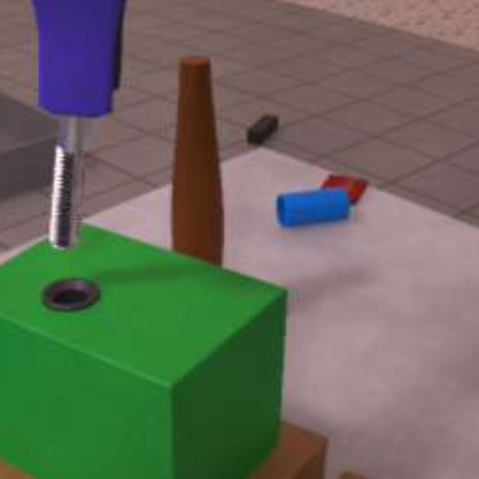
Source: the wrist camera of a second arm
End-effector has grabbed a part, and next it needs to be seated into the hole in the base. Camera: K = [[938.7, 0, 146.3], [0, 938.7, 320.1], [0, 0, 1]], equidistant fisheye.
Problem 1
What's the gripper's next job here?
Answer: Swing the part's top 8° to the left and 8° away from the viewer, pivoting on its lower end. Move the part 5.9 mm toward the viewer. Then slide it straight in.
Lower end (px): (64, 241)
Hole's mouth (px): (70, 291)
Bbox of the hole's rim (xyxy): [53, 282, 87, 300]
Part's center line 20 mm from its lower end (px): (70, 175)
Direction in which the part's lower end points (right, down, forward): [-0.12, 0.76, 0.63]
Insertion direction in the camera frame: [0.04, 0.84, 0.54]
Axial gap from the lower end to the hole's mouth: 11.5 mm
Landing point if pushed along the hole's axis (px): (67, 280)
